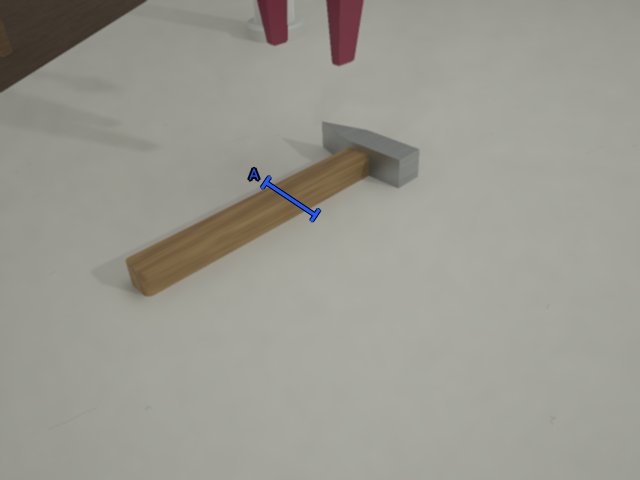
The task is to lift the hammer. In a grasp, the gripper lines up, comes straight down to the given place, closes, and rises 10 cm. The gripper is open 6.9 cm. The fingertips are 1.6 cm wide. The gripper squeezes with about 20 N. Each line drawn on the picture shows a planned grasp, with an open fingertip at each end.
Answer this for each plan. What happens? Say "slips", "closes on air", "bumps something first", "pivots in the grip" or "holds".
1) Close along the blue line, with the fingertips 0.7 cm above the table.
pivots in the grip
